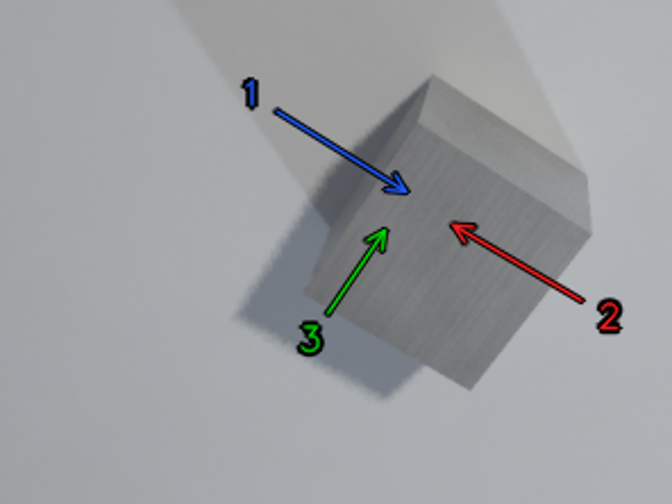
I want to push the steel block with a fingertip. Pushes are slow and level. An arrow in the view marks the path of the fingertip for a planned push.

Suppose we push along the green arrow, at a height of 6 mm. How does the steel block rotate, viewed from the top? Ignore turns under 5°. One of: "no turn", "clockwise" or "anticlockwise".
clockwise
